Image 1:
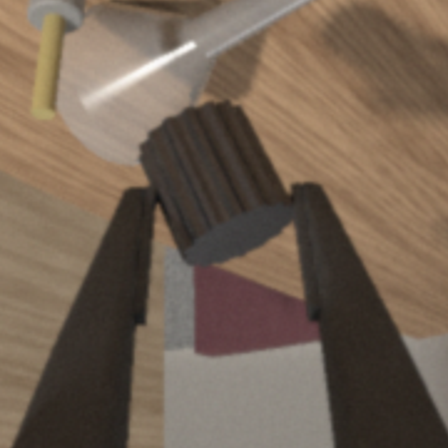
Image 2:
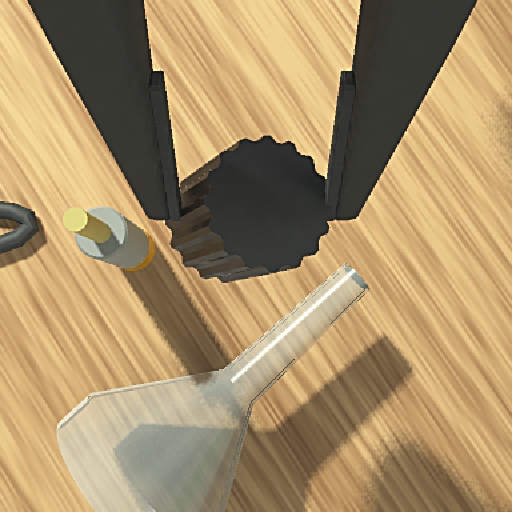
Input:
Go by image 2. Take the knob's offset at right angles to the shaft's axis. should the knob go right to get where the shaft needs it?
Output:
no
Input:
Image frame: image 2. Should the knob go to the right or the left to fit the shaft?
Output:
It should go to the left.
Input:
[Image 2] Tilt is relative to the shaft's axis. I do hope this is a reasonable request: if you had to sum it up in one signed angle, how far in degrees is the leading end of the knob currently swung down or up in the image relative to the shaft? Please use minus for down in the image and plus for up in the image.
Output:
-2°
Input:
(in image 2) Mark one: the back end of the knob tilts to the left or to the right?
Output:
right
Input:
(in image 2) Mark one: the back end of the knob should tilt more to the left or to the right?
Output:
left
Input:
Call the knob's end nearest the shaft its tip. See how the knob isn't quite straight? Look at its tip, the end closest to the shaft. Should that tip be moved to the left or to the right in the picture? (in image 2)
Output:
Right
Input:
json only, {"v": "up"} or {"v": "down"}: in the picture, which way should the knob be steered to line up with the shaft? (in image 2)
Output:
{"v": "up"}
